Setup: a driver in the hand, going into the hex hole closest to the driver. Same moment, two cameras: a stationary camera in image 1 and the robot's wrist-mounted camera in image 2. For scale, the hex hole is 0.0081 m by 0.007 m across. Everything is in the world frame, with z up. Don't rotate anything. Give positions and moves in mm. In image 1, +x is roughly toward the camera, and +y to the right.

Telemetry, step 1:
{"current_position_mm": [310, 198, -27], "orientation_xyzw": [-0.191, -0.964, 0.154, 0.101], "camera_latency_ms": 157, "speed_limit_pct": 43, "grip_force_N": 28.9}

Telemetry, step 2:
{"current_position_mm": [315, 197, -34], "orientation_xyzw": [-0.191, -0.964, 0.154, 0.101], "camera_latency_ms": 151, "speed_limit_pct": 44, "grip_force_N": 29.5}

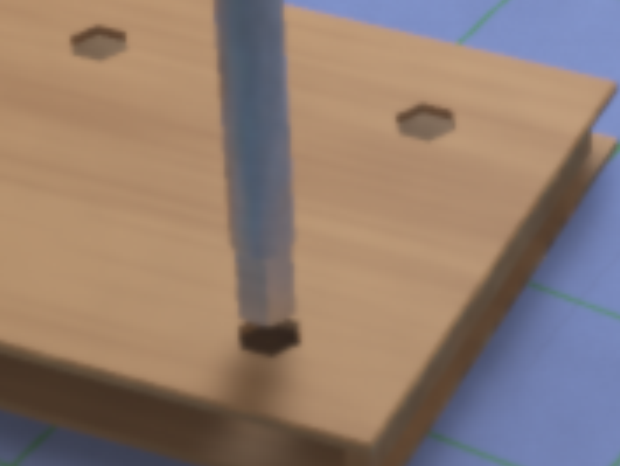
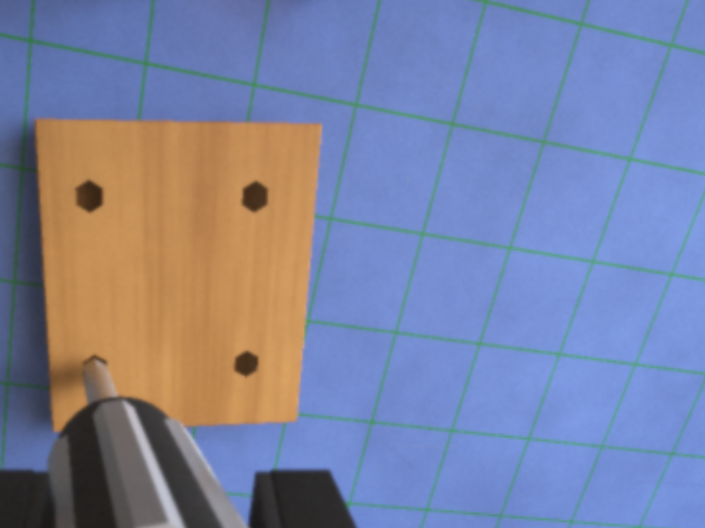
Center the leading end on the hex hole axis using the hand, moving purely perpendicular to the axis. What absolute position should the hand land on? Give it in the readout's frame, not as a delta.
[315, 197, -34]
